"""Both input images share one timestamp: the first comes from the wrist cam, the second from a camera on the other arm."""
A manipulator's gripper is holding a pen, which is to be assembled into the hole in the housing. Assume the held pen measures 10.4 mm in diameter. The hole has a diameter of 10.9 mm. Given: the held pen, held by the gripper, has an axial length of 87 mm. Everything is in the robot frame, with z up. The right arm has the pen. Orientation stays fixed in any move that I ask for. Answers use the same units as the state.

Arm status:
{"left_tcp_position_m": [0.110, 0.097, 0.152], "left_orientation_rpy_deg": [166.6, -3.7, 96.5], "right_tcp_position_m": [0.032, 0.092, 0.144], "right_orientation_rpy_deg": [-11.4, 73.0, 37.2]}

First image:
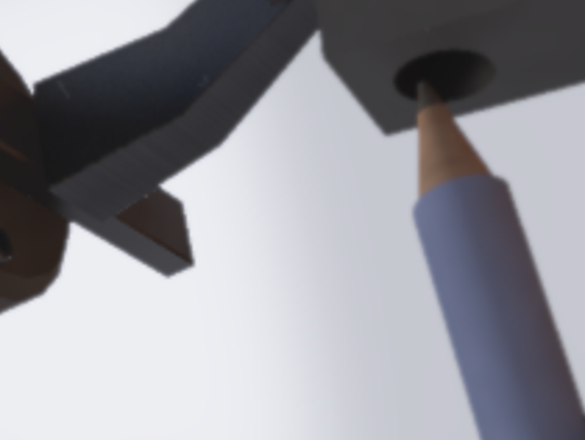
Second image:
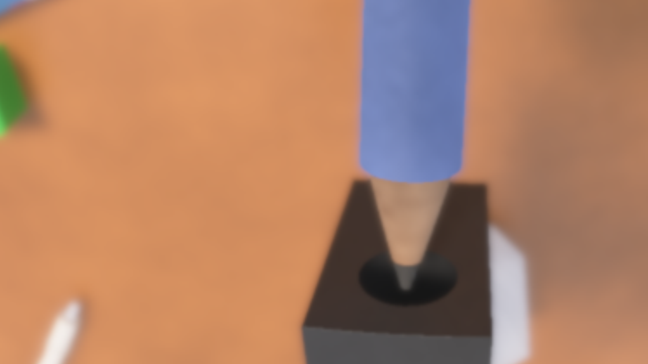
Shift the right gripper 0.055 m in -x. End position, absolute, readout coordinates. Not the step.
[-0.023, 0.092, 0.144]

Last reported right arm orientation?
[-11.4, 73.0, 37.2]
